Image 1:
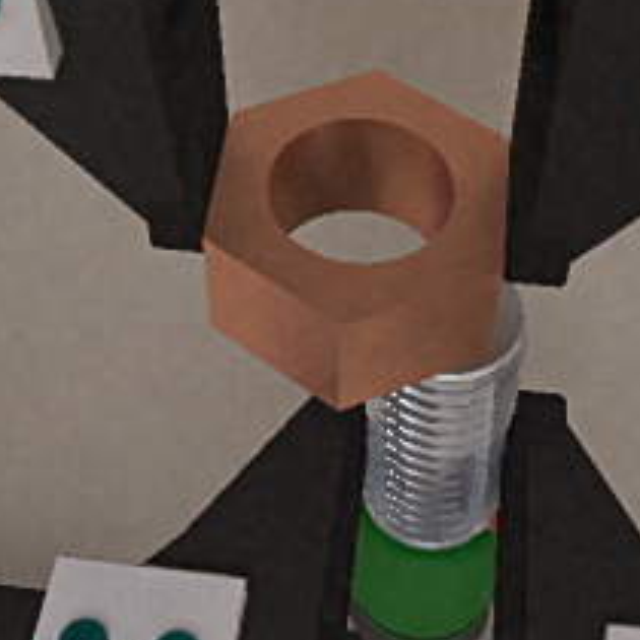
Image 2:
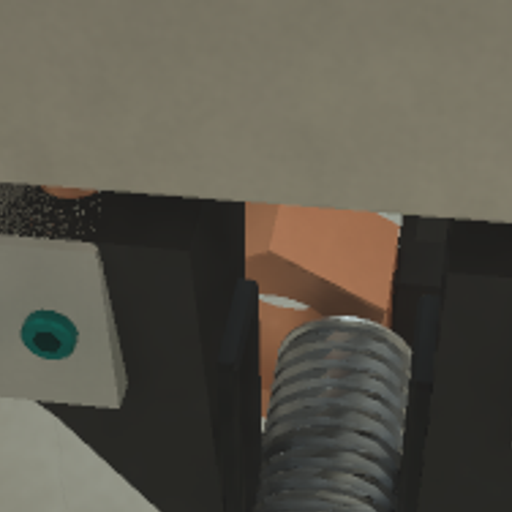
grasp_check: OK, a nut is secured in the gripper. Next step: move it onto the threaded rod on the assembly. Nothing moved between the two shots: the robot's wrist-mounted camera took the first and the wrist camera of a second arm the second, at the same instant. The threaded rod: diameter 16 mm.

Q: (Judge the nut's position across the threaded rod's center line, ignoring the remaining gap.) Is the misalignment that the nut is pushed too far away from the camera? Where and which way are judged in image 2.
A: Yes

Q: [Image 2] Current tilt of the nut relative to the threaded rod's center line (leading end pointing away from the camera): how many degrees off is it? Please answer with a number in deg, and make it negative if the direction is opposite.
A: -1

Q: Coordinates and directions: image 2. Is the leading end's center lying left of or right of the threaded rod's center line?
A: left

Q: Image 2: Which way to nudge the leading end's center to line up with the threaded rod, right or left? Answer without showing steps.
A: right
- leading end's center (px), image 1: [356, 278]
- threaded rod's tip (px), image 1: [446, 309]
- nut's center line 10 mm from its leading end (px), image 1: [359, 213]
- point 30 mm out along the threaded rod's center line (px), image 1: [468, 94]
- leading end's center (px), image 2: [271, 345]
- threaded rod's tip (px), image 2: [346, 359]
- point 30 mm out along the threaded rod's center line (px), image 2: [373, 176]
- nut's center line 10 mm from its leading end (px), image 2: [285, 282]
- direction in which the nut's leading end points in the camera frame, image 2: [-0.17, 0.81, -0.56]
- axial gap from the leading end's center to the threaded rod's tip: 2.0 mm
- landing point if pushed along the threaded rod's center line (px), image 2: [269, 358]
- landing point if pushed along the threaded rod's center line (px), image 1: [355, 290]

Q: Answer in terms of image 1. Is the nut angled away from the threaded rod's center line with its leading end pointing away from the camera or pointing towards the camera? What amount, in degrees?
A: 1 degree towards

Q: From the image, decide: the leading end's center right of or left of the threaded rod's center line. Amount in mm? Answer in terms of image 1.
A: 8.8 mm left

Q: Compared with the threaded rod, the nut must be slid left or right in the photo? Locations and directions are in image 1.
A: Right
